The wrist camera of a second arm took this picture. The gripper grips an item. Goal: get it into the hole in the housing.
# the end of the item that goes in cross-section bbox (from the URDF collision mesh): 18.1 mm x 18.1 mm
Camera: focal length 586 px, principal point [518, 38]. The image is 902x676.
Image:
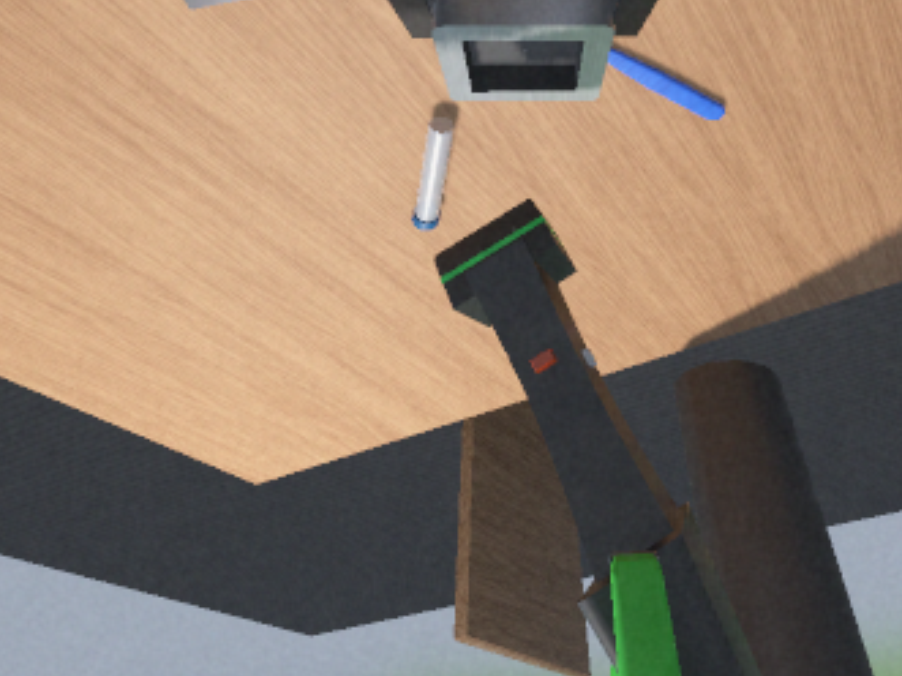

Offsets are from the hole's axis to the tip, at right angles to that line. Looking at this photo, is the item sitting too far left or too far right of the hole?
It's sitting too far left.
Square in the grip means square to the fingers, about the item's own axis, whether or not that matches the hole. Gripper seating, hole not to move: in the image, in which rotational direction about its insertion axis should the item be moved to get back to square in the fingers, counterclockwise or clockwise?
Clockwise
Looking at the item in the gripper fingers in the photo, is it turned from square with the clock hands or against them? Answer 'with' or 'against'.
against
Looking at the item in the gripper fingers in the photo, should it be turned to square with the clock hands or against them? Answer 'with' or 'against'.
with
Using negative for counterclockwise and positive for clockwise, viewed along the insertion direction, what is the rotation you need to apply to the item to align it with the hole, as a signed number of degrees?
+12.4°
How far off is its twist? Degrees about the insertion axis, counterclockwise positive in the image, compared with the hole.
+12.4
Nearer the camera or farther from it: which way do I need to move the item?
Nearer the camera.
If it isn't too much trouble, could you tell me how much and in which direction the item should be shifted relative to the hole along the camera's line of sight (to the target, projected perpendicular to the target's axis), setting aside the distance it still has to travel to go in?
8.6 mm toward the camera
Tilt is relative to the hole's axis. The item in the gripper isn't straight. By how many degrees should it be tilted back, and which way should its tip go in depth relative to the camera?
12.3°, tip toward the camera
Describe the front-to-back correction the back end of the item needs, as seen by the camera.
Leaning away from the camera
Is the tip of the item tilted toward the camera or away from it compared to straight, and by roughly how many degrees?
Away from the camera, 12.3°
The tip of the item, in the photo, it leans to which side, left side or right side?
left
